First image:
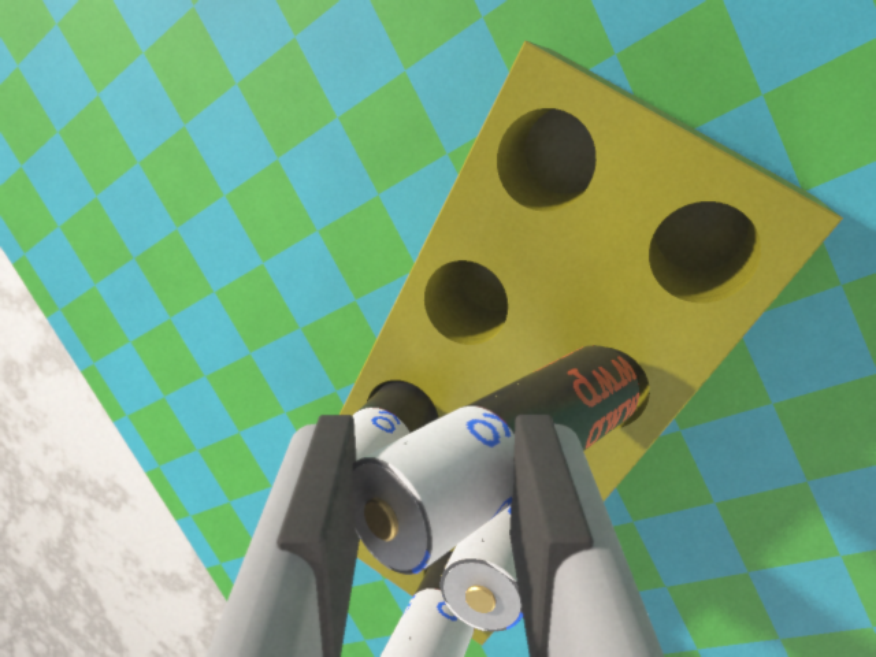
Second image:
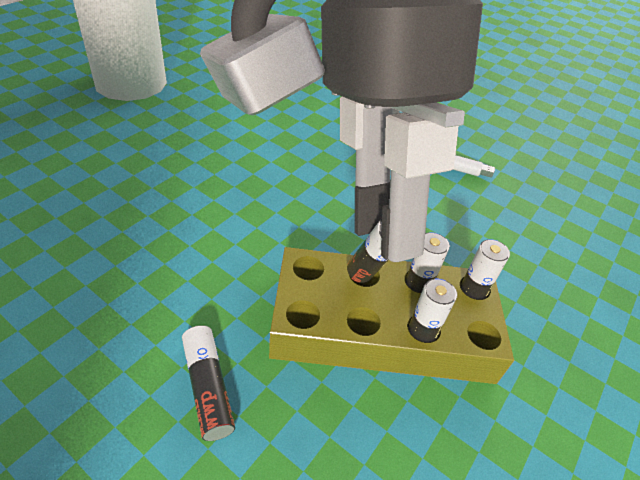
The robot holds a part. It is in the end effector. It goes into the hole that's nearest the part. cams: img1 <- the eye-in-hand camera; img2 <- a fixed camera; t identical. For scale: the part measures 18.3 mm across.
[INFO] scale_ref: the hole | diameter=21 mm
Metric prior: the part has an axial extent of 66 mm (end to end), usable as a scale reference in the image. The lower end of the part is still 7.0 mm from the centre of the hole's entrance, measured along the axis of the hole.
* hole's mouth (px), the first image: (601, 389)
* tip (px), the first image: (600, 385)
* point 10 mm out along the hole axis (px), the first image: (596, 408)
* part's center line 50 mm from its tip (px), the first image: (451, 476)
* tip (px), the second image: (360, 269)
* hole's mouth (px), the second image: (364, 274)
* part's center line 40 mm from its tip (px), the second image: (379, 246)
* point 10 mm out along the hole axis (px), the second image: (366, 264)
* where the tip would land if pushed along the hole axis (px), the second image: (358, 276)
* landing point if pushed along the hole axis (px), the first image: (603, 372)
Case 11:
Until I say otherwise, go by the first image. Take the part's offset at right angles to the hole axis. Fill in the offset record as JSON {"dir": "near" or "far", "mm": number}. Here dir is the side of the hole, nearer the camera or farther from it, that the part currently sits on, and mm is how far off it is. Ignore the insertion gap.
{"dir": "near", "mm": 4.1}
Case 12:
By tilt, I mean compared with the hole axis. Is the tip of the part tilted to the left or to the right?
The tip is tilted to the right.
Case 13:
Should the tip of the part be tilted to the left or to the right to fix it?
The tip should be tilted to the left.
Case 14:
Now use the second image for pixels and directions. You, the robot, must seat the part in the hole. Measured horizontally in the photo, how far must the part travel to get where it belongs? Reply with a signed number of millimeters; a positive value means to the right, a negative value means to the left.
+3.3 mm
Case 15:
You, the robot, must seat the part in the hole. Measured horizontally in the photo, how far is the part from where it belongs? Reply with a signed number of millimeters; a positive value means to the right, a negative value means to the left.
-3.3 mm
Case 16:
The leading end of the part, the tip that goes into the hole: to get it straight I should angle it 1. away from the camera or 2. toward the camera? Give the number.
2
